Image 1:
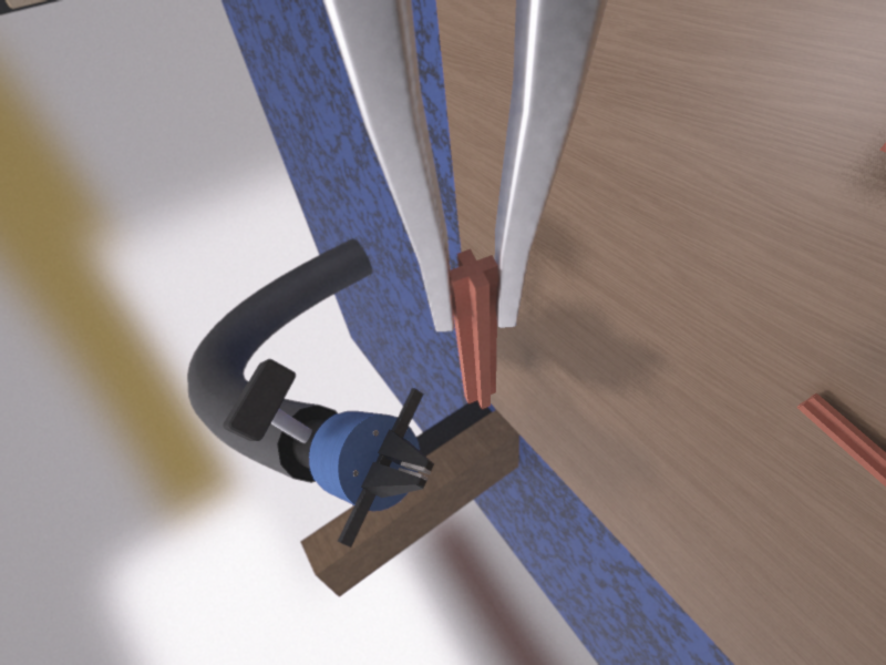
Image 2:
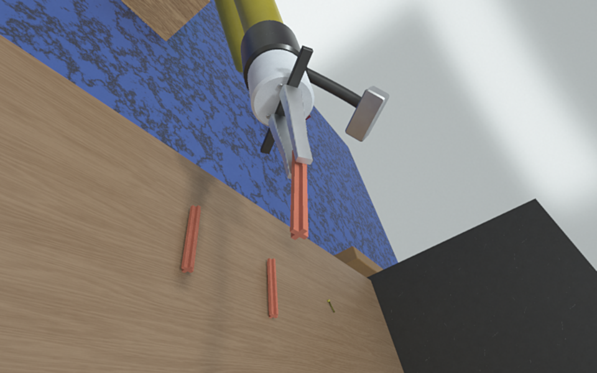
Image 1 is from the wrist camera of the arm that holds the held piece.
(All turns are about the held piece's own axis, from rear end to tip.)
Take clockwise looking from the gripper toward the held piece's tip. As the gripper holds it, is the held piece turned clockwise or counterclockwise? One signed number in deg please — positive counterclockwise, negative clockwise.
18.4
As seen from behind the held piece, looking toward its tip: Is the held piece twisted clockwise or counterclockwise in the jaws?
Counterclockwise
